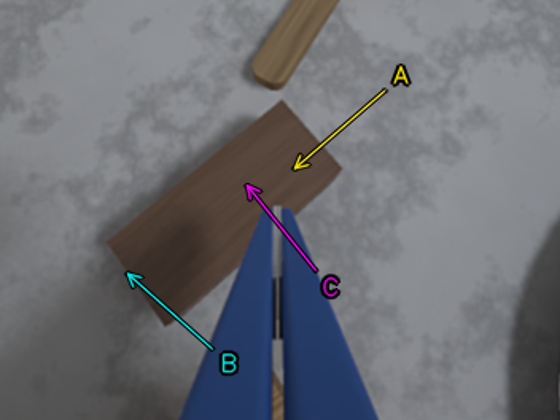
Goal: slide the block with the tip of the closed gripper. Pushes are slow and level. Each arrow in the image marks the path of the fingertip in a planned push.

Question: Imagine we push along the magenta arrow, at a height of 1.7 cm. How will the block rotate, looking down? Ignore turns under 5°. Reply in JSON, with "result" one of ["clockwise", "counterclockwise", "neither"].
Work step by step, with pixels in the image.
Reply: The push goes from (315, 270) to (247, 185).
In the image, it goes mostly up.
The center of mass is at (232, 208).
The push's line passes right of the center of mass.
Pushing up, right of the center of mass, turns it counterclockwise.
Answer: {"result": "counterclockwise"}
